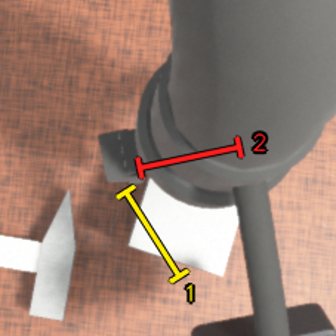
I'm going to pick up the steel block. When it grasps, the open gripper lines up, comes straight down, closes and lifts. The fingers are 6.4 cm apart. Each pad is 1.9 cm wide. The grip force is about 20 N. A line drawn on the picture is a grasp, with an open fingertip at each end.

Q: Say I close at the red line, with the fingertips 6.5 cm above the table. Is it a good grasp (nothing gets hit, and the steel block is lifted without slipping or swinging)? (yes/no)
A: no
